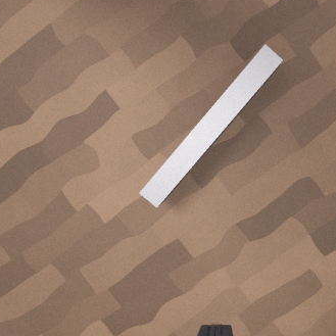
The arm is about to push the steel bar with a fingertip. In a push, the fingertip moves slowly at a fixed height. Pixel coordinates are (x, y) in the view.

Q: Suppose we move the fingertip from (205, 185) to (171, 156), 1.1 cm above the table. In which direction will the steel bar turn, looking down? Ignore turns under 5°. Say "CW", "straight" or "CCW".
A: CW
